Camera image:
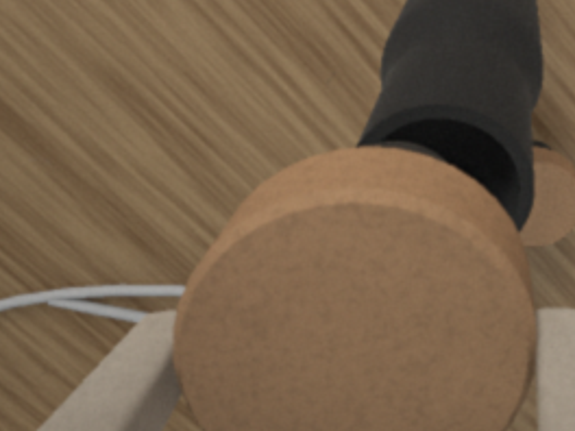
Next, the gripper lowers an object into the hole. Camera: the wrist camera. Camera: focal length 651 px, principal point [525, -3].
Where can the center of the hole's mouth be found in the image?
[440, 189]

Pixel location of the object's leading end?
[395, 205]

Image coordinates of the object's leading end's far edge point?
[382, 265]

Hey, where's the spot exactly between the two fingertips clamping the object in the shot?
[370, 326]

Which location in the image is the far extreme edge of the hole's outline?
[425, 254]

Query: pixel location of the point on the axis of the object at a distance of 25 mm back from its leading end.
[364, 328]

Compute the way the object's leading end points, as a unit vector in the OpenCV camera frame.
[-0.06, -0.20, 0.98]

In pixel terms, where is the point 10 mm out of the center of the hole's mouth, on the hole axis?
[433, 228]

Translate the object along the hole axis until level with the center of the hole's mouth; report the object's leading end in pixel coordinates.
[409, 155]

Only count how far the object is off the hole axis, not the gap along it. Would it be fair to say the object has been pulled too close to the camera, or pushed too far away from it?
pulled

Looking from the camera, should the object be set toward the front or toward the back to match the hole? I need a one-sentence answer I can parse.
It should be set toward the back.

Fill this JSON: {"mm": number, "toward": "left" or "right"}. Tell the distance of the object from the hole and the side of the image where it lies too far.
{"mm": 6, "toward": "left"}

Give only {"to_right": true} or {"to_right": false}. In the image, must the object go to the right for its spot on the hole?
{"to_right": true}

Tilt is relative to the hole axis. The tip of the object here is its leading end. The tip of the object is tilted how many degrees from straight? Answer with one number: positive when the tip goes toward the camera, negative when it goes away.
-6°
